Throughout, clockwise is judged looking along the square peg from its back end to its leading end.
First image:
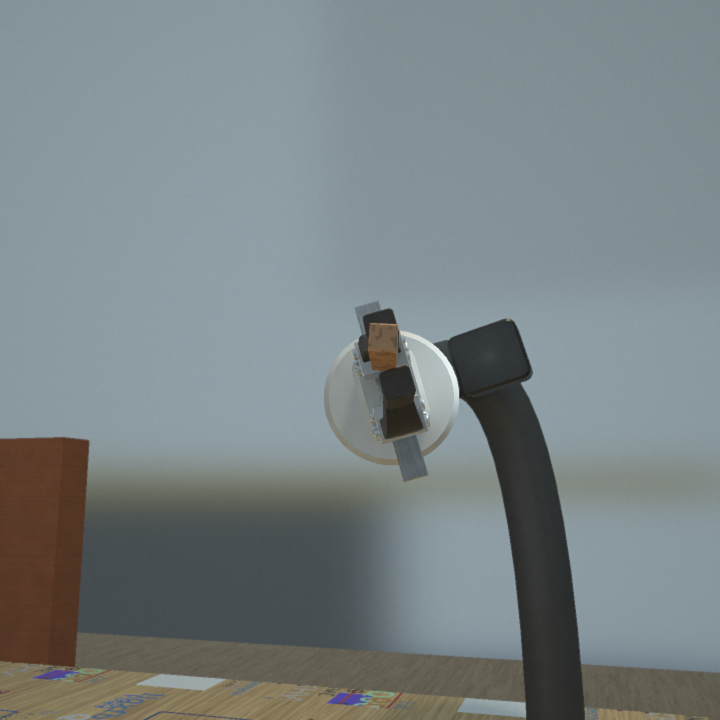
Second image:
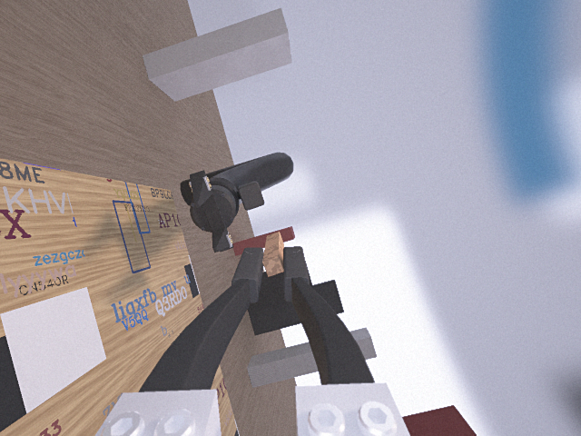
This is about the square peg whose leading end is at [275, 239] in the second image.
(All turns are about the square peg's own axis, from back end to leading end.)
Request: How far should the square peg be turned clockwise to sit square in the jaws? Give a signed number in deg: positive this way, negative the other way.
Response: +19
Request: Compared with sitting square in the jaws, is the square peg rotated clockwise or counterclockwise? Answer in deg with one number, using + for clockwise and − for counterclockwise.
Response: -19
